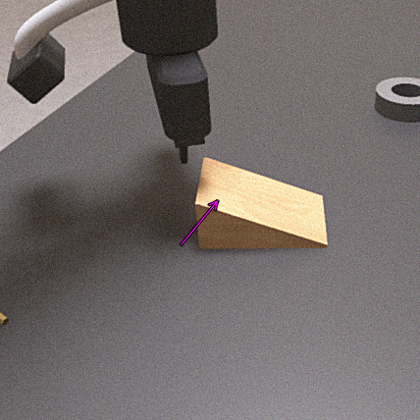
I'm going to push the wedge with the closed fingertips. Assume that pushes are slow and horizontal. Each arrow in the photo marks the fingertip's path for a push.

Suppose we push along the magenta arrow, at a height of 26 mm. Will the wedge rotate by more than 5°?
Yes.
